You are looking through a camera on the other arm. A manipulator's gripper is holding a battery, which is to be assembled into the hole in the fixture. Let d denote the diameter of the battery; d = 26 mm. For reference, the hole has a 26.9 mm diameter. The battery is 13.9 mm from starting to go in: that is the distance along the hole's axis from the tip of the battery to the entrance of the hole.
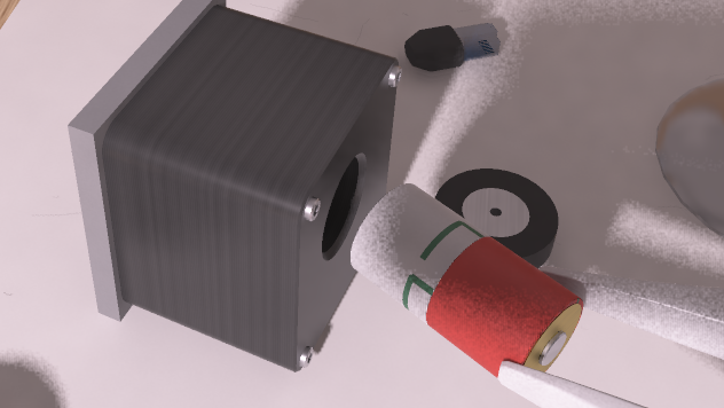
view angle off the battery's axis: 67°
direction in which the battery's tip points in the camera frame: [-0.69, -0.48, 0.54]
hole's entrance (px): (344, 206)
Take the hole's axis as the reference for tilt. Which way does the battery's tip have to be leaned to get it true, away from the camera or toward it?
Toward
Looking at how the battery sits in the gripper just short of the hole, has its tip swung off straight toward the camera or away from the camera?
Its tip has swung 13° away from the camera.
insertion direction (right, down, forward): [-0.89, -0.29, 0.34]
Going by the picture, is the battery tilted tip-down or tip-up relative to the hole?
tip-up
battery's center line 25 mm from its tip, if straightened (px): (479, 260)
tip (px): (384, 226)
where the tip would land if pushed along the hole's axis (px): (333, 208)
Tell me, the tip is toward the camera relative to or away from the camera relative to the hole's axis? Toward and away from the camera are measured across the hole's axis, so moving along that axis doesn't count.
toward
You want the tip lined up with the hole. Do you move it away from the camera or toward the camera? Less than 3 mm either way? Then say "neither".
away
